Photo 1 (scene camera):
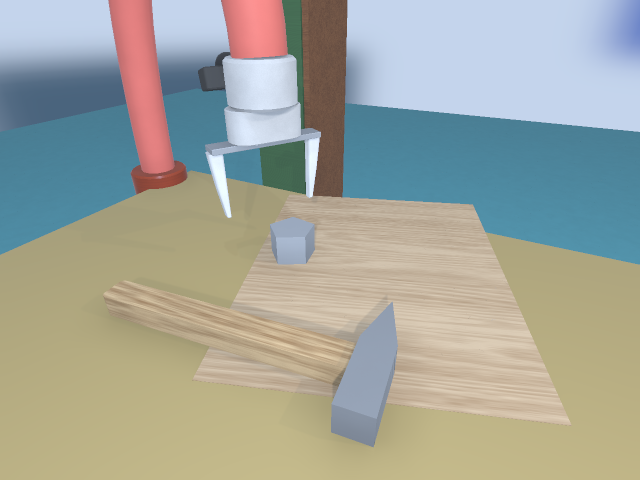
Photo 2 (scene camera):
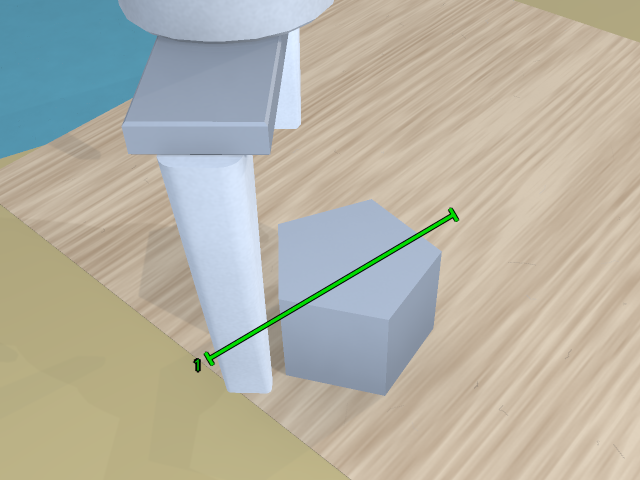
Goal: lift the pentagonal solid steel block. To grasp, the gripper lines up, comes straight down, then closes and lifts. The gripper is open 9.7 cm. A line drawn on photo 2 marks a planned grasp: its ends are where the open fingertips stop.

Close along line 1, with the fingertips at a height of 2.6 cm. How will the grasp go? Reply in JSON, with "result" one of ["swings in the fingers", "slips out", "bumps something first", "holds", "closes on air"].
{"result": "holds"}
